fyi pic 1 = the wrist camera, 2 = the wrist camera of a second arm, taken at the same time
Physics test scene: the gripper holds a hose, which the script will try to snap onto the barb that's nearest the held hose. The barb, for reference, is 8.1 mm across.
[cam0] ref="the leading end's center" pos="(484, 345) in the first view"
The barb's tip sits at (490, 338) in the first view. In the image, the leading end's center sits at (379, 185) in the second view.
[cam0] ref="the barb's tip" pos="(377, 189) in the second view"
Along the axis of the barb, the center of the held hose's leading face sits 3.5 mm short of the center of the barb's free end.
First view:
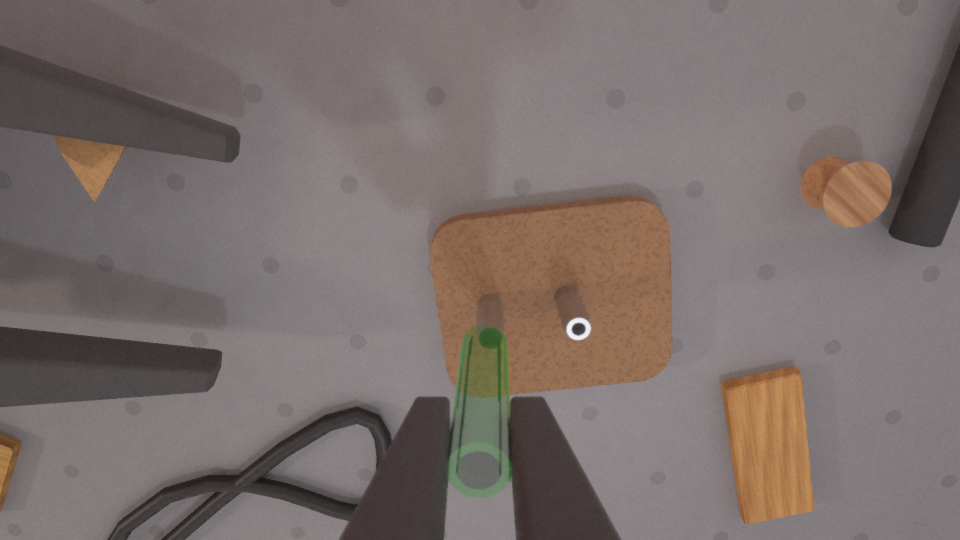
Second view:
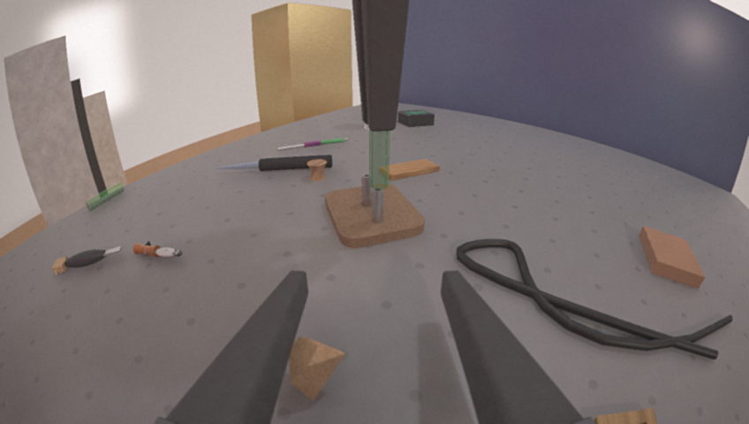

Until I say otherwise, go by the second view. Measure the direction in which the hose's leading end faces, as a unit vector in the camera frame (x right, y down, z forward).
[-0.01, 0.85, 0.52]
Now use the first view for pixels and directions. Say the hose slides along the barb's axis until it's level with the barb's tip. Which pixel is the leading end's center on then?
(484, 339)
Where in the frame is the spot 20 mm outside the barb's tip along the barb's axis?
(491, 374)
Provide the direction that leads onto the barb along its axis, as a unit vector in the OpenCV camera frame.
[0.00, -0.33, 0.95]
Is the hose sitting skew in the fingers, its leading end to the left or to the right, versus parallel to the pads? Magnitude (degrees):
Right, 2 degrees
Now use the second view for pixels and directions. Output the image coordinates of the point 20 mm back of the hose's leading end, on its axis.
(379, 155)
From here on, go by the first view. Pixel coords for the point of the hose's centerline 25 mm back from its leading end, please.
(482, 394)
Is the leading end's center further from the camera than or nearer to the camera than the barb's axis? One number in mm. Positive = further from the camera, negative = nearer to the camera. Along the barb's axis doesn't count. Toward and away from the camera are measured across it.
0.4
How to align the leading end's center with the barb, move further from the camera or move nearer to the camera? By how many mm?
Nearer, 0.4 mm
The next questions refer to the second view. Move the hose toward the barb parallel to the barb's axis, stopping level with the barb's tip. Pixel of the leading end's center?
(379, 190)
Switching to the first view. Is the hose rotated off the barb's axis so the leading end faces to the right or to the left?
Right
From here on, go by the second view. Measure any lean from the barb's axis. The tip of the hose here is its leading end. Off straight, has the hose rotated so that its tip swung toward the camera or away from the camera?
Away from the camera
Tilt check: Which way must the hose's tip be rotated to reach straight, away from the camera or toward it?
The tip must be rotated 2° toward the camera.
